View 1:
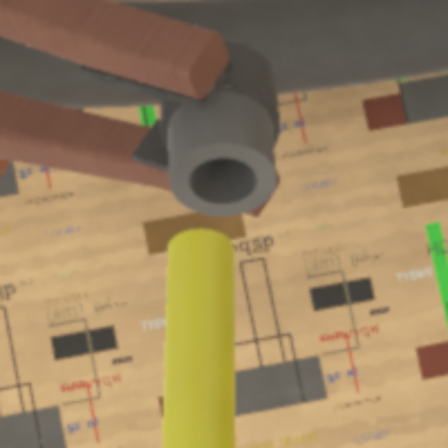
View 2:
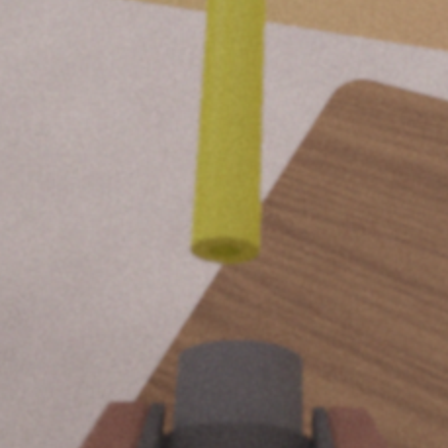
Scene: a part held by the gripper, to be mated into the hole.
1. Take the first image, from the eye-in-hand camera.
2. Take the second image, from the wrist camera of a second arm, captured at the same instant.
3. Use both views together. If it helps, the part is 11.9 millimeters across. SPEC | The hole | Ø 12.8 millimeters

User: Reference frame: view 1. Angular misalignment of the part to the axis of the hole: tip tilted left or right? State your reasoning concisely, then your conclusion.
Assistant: Tip at (201, 250)
30 mm back along its center line: (199, 397)
If it were straight, that would be at (206, 397)
The difference has a component of 6.9 px left
At about 6.07 px/mm, that's 6.9 / 6.07 = 1.1 mm
Its rear end leans asin(1.1 / 30) = 2° that way, so its tip points right
So: Right
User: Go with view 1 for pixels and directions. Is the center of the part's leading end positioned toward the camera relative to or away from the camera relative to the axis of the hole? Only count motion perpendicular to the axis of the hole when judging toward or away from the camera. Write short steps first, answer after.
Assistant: View 1: tip at (201, 250), hole at (223, 181)
View 2: tip at (224, 251), hole at (240, 360)
Let g be the gap along the axis, d the offset away from view 1's camera, and s the offset to the right in view 1
s ≈ -4.5 mm
In view 1 it looks 11.6 mm out along the axis: 0.76 g + 0.66 d + 0.01 s = 11.6
In view 2 it looks -3.5 mm across the axis (right is positive): 0.95 d + 0.3 s = -3.5
Solving: g = 17.3 mm, d = -2.3 mm
So: Toward
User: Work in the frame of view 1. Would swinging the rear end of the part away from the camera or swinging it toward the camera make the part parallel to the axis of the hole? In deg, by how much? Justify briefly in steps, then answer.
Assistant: If it were straight, the part would be seen about 53° from end-on
It's seen about 53° from end-on
Its rear end leans 53 - 53 = 0°
So: 0°
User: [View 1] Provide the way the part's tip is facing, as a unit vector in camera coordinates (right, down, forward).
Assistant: [-0.02, -0.90, 0.44]
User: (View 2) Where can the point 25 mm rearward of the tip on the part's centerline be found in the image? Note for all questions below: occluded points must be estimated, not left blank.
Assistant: (230, 123)
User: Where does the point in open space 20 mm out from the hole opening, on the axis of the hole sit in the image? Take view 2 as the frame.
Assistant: (245, 246)
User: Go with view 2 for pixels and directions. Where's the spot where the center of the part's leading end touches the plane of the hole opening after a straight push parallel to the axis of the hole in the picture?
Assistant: (218, 352)
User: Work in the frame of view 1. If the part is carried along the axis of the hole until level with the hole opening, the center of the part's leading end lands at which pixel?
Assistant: (198, 174)
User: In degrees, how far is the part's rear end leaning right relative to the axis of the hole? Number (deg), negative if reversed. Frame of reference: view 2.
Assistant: 0
